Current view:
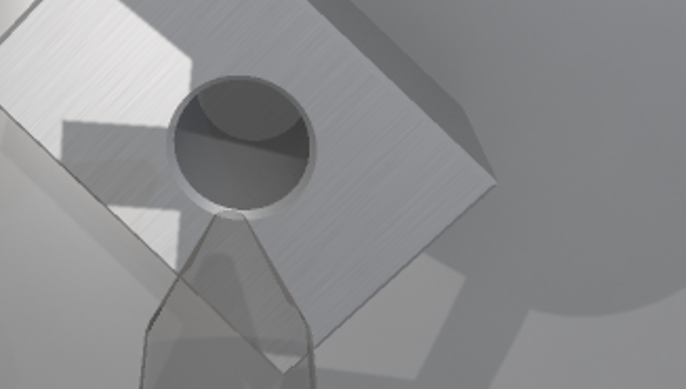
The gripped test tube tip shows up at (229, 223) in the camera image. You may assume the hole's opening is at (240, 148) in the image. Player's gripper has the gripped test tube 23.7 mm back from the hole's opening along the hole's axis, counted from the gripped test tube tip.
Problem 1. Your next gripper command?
Tilt the gripped test tube's back end 7.9° left and 18.4° to the near side, pivoting on its tip. Shift the gripped test tube 2.0 mm to the near side. Then guide it straight in.
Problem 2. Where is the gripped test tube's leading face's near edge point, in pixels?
(232, 210)
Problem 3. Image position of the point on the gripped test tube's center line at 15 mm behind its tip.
(228, 306)
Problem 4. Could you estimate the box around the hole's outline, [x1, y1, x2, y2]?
[173, 82, 309, 213]
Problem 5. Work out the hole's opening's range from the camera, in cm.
16.7 cm
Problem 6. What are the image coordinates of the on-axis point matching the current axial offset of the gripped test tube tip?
(229, 210)
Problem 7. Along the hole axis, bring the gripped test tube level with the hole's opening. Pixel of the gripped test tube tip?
(240, 158)
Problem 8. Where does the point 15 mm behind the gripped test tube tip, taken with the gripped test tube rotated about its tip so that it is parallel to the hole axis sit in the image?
(219, 276)
